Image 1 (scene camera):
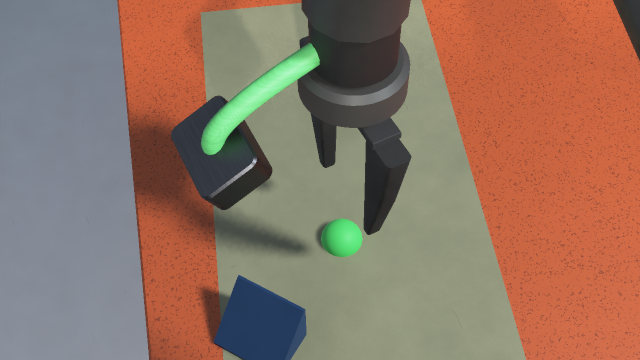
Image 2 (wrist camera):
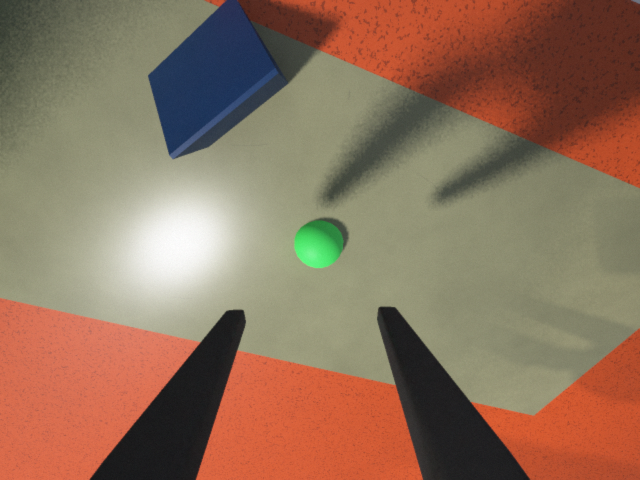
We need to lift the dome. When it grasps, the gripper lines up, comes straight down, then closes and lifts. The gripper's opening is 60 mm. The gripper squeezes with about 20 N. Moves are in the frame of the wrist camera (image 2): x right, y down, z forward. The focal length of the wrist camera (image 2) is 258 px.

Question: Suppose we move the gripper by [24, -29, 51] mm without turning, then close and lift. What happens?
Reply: A finger hits the dome on the way in.

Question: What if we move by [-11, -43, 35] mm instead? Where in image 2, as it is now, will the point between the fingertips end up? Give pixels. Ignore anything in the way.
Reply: [294, 225]

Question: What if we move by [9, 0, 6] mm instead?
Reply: [331, 311]
